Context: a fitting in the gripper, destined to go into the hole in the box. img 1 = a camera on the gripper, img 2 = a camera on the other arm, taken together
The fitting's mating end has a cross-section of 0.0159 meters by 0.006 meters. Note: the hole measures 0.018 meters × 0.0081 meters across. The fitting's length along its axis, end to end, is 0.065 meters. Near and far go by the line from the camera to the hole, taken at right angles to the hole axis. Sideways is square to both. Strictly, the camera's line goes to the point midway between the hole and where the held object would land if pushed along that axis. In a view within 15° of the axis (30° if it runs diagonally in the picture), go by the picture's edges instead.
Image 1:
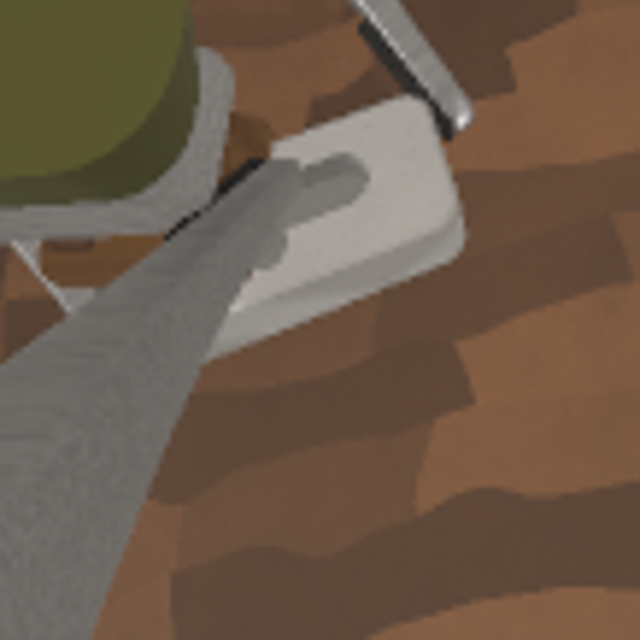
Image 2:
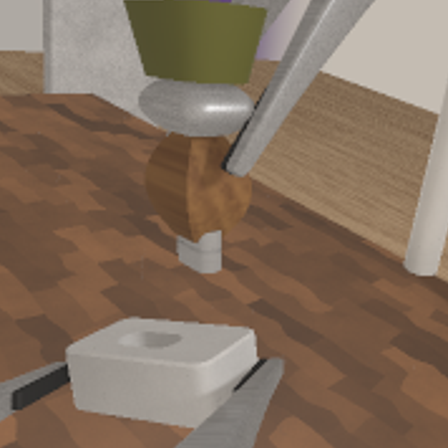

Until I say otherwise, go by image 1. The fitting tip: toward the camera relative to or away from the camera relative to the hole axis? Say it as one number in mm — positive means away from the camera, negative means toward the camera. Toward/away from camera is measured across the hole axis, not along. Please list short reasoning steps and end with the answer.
Image 1: tip at (229, 249), hole at (307, 193)
Image 2: tip at (199, 264), hole at (149, 339)
Let g be the gap along the axis, d the offset away from image 1's camera, and s the offset to the right in image 1
s ≈ -11.9 mm
In image 1 it looks -1.5 mm out along the axis: 0.38 g + 0.92 d + 0.07 s = -1.5
In image 2 it looks 16.0 mm out along the axis: 0.94 g - 0.29 d + 0.19 s = 16.0
Solving: g = 17.0 mm, d = -7.8 mm
Answer: -7.8
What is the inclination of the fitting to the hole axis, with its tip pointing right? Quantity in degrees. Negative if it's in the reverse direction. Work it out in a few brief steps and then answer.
Tip at (229, 249)
50 mm back along its center line: (46, 112)
If it were straight, that would be at (123, 90)
The difference has a component of 79.4 px left
At about 11.51 px/mm, that's 79.4 / 11.51 = 6.9 mm
Its tail end leans asin(6.9 / 50) = 8° that way, so its tip points right
Answer: 8
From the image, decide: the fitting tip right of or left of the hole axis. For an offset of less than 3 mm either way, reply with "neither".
Left
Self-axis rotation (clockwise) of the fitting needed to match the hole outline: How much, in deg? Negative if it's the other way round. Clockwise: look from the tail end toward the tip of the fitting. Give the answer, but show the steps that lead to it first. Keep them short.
Across its tip, its midline runs from (225, 273) to (233, 227)
Matched to the hole, that would run from (233, 271) to (224, 229)
So it's rolled about 22° clockwise
Answer: -22
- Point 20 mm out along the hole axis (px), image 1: (282, 140)
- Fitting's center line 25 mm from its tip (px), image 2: (198, 171)
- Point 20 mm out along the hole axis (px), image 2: (138, 264)
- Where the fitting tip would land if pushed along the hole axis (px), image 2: (207, 325)
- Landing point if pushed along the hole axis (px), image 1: (255, 288)
